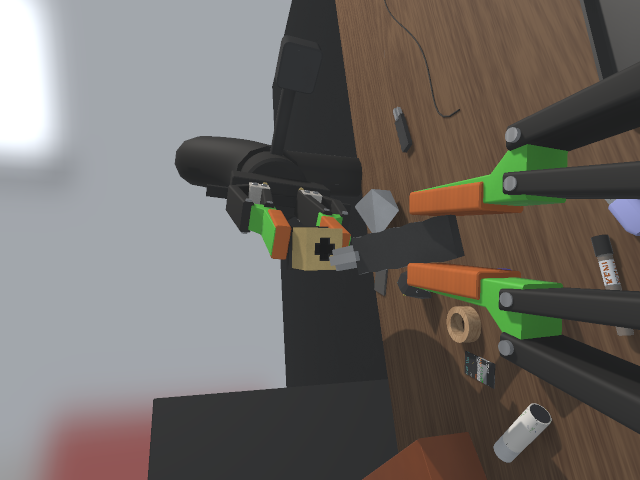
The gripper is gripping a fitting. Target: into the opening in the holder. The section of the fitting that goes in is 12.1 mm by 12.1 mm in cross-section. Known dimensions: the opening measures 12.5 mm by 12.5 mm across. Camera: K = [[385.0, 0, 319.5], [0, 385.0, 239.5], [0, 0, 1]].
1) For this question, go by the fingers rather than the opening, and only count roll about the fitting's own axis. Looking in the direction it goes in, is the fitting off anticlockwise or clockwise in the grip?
anticlockwise
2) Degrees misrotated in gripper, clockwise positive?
-7.3°
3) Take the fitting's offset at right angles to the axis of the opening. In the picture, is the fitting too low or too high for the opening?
It's too low in the picture.
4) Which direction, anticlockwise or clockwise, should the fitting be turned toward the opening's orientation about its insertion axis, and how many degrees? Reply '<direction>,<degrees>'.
clockwise,8.3
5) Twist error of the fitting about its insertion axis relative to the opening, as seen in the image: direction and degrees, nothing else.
counterclockwise 8.3°
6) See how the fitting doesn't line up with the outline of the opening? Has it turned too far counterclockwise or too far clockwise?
counterclockwise
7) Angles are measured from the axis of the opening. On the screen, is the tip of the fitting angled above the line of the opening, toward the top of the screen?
No
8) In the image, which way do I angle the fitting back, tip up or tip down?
Tip up
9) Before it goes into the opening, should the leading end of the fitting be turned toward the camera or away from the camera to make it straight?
away
